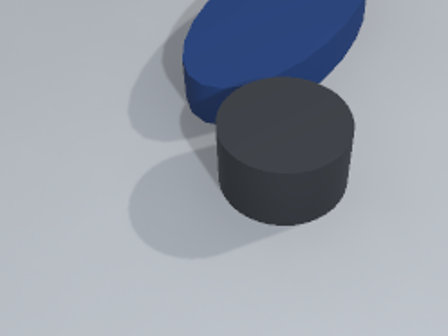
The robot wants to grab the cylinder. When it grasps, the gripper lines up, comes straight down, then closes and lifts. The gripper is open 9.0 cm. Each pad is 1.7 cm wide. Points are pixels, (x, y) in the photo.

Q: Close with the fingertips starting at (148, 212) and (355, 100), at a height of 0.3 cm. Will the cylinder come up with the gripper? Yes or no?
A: Yes
